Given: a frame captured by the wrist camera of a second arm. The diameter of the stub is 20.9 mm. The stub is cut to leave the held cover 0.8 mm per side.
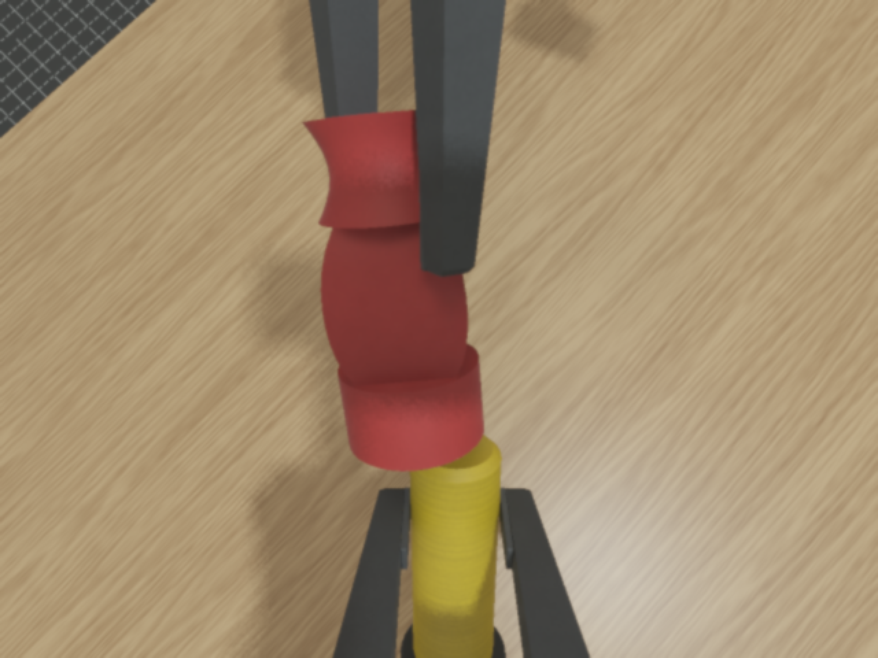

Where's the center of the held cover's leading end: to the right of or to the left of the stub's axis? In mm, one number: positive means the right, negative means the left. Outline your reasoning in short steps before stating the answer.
Leading end at [416, 432], stub at [455, 446]
Gap along the axis ≈ 5.3 mm
Pushed straight on, it lands at [417, 453]
Its miss has a component of 38.5 px to the left
Scale that way ≈ 4.49 px/mm
Offset = 38.5 / 4.49 = 8.6 mm
So: -8.6
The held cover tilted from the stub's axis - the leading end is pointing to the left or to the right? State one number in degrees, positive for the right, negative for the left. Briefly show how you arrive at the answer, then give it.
Leading end at [416, 432]
50 mm back along its center line: [389, 199]
If it were straight, that would be at [413, 199]
The difference has a component of 24.3 px to the left
At about 5.36 px/mm, that's 24.3 / 5.36 = 4.5 mm
Its rear end leans asin(4.5 / 50) = 5° that way, so its leading end points to the right
So: 5
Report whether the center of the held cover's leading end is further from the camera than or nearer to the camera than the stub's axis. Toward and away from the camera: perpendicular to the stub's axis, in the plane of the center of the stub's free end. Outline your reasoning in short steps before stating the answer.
Leading end at [416, 432], stub at [455, 446]
Gap along the axis ≈ 5.3 mm
Pushed straight on, it lands at [417, 453]
Its miss has a component of 6.4 px nearer to the camera
Scale that way ≈ 2.55 px/mm
Offset = 6.4 / 2.55 = 2.5 mm
So: Nearer
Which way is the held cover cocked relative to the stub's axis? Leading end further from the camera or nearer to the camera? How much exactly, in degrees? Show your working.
Leading end at [416, 432]
50 mm back along its center line: [389, 199]
If it were straight, that would be at [413, 199]
The difference has a component of 1.4 px further from the camera
At about 0.87 px/mm, that's 1.4 / 0.87 = 1.6 mm
Its rear end leans asin(1.6 / 50) = 2° that way, so its leading end points nearer to the camera
So: Nearer, 2°
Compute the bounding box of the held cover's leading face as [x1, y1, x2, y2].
[349, 401, 484, 472]
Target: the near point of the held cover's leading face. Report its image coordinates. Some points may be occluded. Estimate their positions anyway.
[414, 471]
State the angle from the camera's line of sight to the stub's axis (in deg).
57°
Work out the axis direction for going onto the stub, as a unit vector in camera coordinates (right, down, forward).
[0.00, 0.93, 0.36]
